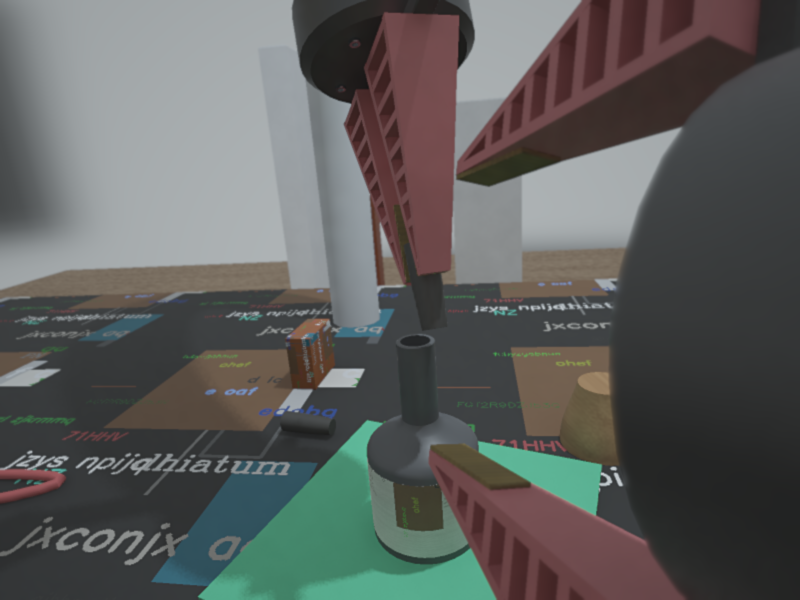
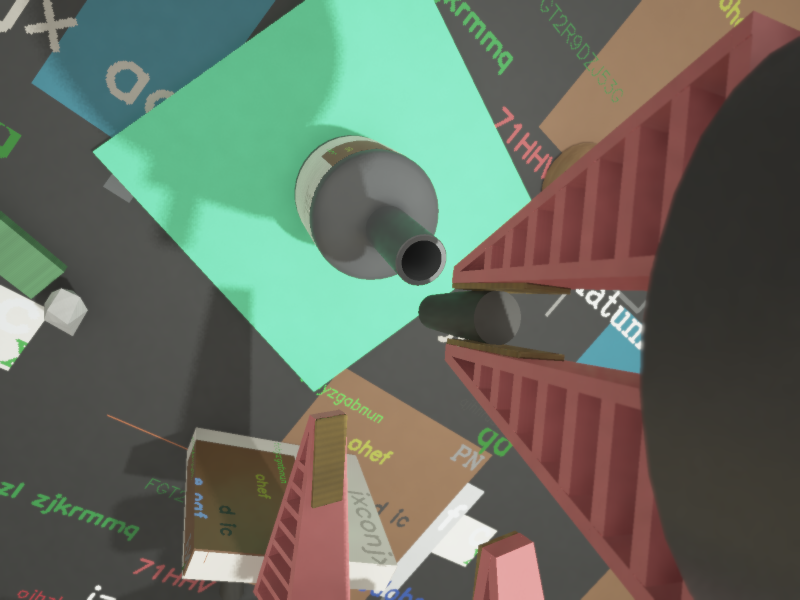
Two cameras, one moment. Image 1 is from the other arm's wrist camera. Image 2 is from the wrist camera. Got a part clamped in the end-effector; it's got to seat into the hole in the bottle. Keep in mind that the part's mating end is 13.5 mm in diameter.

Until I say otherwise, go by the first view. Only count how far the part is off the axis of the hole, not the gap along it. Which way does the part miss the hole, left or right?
right

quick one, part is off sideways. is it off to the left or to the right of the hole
to the right

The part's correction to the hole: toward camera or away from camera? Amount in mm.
Away from camera, 11.1 mm.

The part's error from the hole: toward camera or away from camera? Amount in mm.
Toward camera, 11.1 mm.

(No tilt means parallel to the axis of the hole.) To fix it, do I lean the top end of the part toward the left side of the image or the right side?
Right side

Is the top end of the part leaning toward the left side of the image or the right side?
Left side

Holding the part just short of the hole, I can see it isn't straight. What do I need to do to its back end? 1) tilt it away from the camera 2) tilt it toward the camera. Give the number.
2

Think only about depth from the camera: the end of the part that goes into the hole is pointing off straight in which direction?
Toward the camera

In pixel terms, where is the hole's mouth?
x=415, y=340

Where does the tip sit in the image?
x=434, y=328

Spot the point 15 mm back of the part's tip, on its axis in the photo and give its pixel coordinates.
x=428, y=294

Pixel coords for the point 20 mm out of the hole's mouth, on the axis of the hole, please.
x=412, y=298

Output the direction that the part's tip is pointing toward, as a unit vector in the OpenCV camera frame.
[0.17, 0.98, -0.08]

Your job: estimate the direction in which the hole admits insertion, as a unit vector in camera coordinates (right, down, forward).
[0.07, 0.96, 0.29]

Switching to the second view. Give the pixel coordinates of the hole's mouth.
x=421, y=260

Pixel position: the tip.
x=433, y=311

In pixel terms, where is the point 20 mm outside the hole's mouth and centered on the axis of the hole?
x=445, y=283

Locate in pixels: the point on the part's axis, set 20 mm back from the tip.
x=464, y=314

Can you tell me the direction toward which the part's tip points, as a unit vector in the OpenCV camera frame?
[-0.39, -0.02, 0.92]

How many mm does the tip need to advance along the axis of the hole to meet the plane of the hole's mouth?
9.3 mm

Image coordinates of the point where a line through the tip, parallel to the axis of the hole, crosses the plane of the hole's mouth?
x=423, y=300

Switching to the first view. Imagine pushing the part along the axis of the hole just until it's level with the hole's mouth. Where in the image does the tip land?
x=435, y=349

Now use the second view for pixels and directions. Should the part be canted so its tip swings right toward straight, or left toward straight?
Right

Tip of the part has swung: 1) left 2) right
1

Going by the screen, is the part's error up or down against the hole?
The error is down on the screen.

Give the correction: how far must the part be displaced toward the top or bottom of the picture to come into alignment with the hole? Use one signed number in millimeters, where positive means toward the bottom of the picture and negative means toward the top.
-14.2 mm
